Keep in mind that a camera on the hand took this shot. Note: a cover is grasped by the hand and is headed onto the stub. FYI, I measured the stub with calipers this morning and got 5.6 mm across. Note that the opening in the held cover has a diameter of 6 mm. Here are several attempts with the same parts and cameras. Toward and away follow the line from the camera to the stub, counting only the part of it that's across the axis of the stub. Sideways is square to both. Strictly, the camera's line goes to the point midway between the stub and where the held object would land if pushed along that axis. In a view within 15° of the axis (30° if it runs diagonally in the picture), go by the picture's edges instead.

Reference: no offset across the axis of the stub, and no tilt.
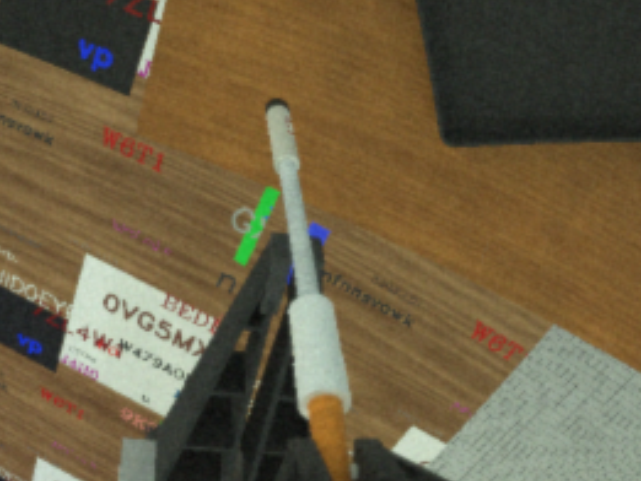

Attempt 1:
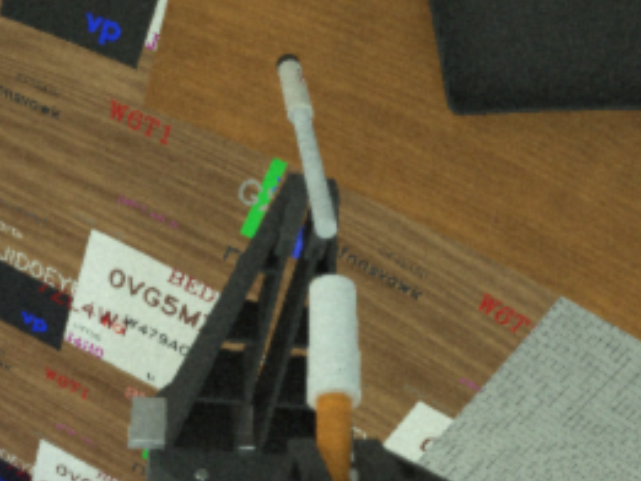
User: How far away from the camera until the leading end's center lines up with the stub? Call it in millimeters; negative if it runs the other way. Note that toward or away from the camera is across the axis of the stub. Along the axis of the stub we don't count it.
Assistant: -4.0
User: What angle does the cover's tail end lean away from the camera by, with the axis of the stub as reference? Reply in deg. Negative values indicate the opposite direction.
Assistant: 9
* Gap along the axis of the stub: 18.1 mm

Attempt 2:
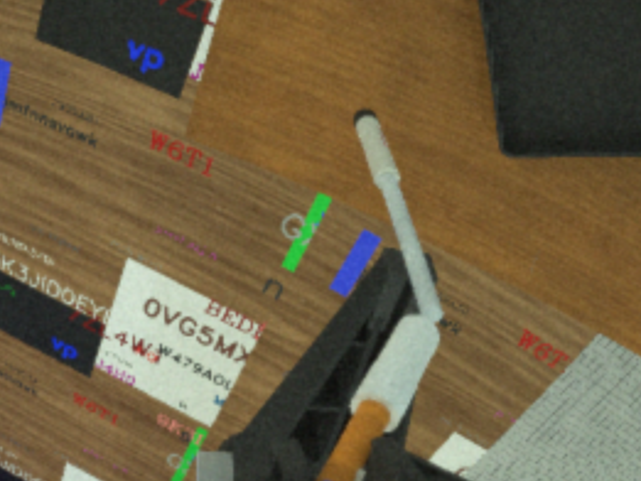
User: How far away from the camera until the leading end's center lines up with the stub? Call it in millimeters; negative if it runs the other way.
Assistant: 0.0
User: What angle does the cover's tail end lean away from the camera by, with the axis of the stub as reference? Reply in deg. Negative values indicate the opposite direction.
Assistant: -16
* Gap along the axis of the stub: 4.3 mm

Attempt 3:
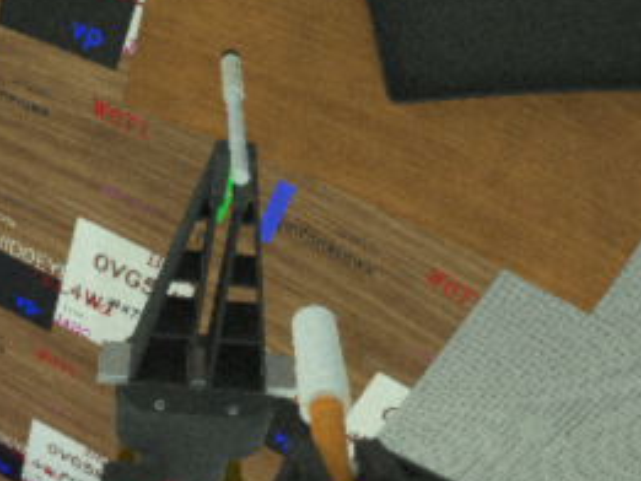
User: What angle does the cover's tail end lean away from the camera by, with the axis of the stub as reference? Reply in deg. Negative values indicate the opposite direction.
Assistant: -5
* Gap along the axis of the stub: 69.9 mm

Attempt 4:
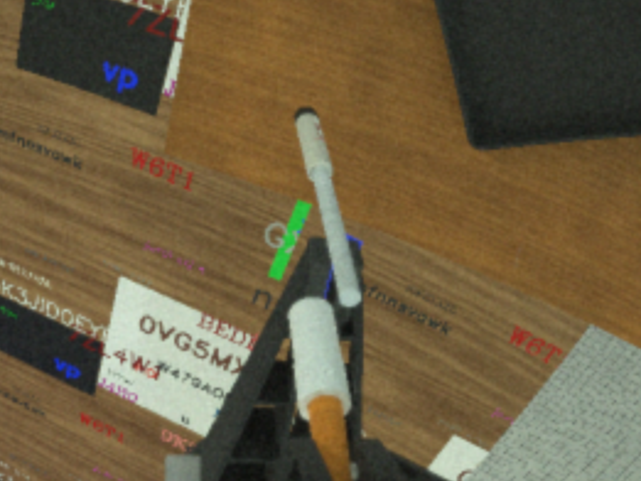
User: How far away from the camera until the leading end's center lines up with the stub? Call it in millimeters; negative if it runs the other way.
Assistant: -0.3
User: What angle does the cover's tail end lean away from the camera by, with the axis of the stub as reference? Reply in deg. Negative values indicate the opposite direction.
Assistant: 0
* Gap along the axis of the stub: 2.6 mm

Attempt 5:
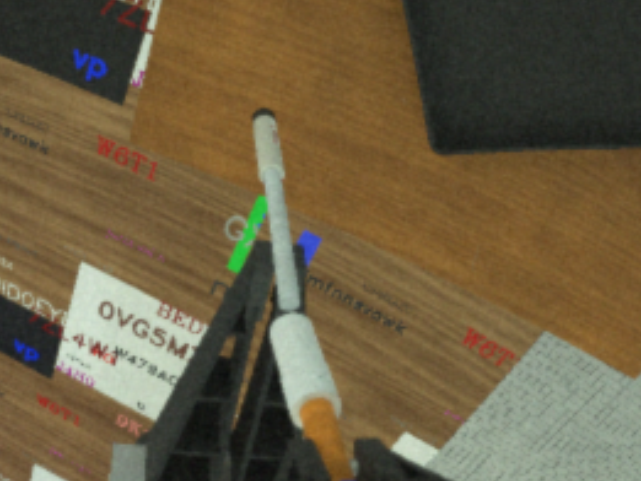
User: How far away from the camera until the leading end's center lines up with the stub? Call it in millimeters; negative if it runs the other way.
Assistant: -3.0
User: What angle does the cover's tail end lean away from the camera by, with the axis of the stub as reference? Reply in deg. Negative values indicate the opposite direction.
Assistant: -8
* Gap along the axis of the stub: 7.2 mm

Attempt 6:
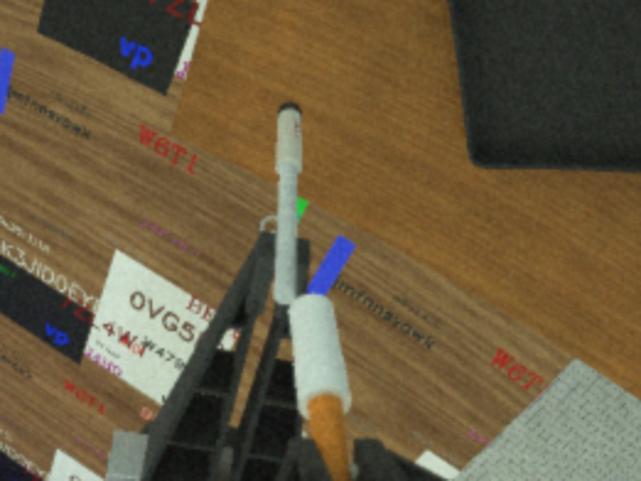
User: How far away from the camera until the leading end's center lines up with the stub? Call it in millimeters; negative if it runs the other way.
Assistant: -1.4
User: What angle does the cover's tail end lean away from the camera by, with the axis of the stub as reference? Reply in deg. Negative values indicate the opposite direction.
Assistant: 1
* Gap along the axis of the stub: 3.1 mm

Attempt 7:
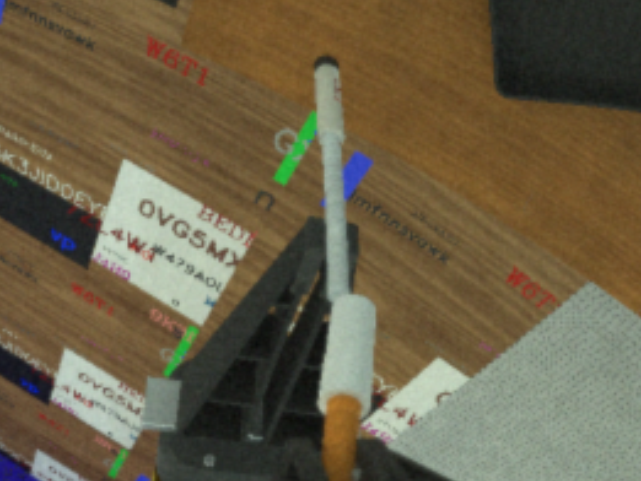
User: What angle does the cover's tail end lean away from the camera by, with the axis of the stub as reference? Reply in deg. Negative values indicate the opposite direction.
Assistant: -10
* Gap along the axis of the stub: 4.1 mm
